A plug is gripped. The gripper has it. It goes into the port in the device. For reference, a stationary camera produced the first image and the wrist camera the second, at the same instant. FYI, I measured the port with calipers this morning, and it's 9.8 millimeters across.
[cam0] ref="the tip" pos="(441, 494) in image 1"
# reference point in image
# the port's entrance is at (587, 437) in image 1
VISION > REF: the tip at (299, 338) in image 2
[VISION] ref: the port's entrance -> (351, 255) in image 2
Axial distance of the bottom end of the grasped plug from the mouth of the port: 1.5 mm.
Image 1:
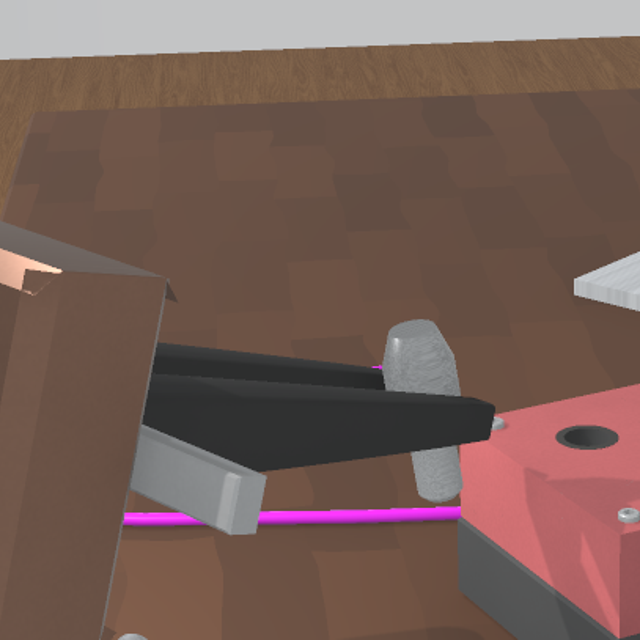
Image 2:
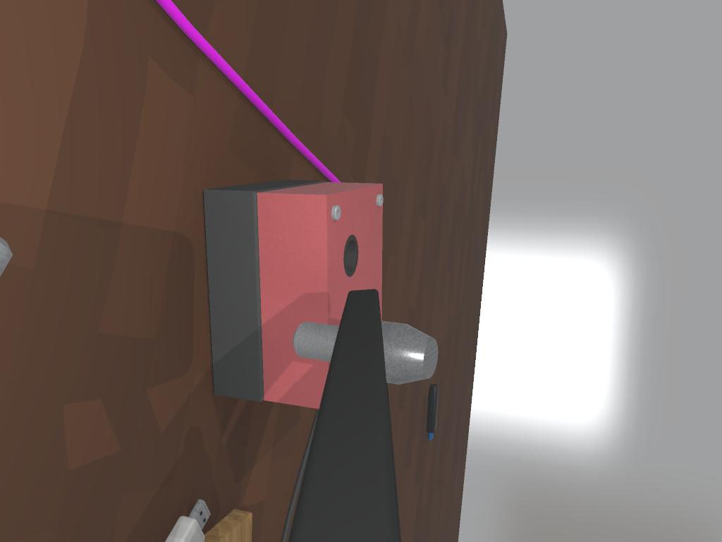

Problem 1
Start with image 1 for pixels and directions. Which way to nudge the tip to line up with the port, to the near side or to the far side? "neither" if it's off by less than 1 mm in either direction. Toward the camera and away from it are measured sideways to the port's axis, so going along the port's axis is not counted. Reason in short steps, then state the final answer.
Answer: Image 1: tip at (441, 494), port at (587, 437)
Image 2: tip at (299, 338), port at (351, 255)
Let g be the gap along the axis, d the offset away from image 1's camera, and s the offset to the right in image 1
s ≈ -29.6 mm
In image 1 it looks -11.6 mm out along the axis: 0.92 g + 0.39 d + 0.01 s = -11.6
In image 2 it looks 21.9 mm across the axis (down is positive): -0.95 d + 0.31 s = 21.9
Solving: g = 1.6 mm, d = -32.7 mm
Answer: far side

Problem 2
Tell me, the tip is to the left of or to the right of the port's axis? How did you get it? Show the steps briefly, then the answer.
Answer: Tip at (441, 494), port at (587, 437)
Gap along the axis ≈ 1.5 mm
Pushed straight in, it lands at (442, 501)
Its miss has a component of 145.3 px left
Scale that way ≈ 4.91 px/mm
Offset = 145.3 / 4.91 = 29.6 mm
Answer: left

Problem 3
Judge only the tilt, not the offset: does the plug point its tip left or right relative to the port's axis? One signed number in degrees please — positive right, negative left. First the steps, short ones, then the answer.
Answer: Tip at (441, 494)
30 mm back along its center line: (417, 356)
If it were straight, that would be at (439, 351)
The difference has a component of 22.5 px left
At about 5.18 px/mm, that's 22.5 / 5.18 = 4.3 mm
Its tail end leans asin(4.3 / 30) = 8° that way, so its tip points right
Answer: 8

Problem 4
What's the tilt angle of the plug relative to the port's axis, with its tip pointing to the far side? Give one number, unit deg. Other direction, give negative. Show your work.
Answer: If it were straight, the plug would be seen about 66° from end-on
It's seen about 64° from end-on
Its tail end leans 66 - 64 = 2° to the near side, so its tip points to the far side
Answer: 2
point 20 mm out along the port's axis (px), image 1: (587, 348)
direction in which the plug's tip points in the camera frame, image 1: [0.17, 0.93, 0.32]
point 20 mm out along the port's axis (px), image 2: (412, 259)
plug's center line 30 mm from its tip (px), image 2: (407, 354)
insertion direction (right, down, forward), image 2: [-0.94, -0.07, 0.32]
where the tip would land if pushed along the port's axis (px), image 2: (294, 338)
